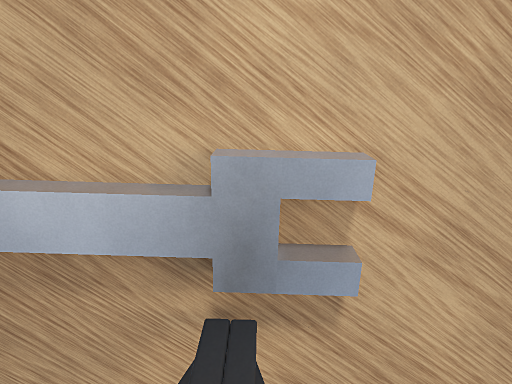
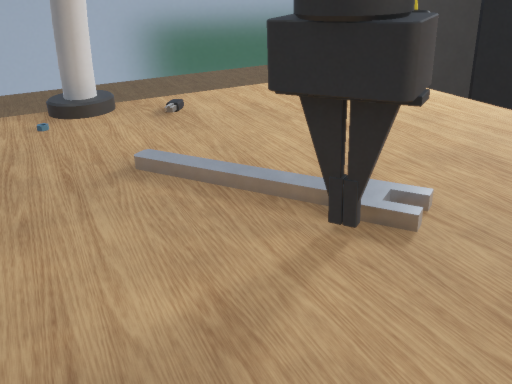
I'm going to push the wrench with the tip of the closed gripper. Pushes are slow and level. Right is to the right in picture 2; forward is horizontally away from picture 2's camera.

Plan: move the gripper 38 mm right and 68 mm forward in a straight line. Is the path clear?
No.
